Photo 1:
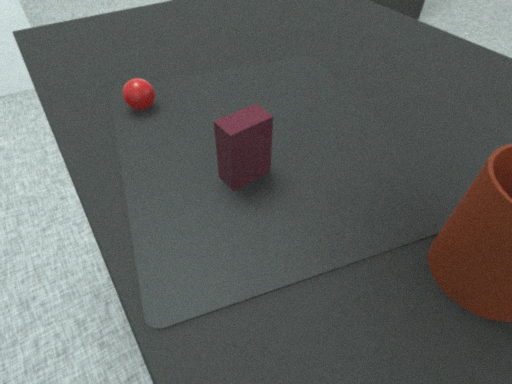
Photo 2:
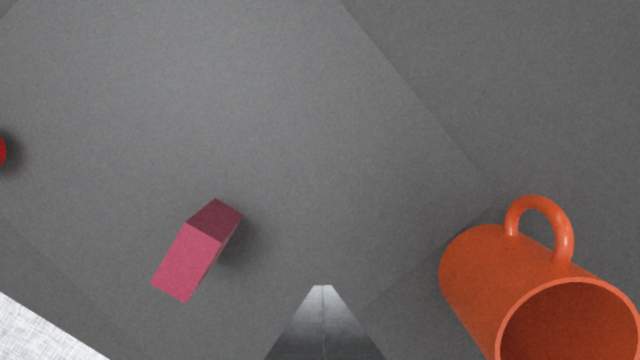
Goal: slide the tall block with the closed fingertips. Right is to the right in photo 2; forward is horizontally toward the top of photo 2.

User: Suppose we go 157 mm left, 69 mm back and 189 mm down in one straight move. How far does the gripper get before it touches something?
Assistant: About 155 mm
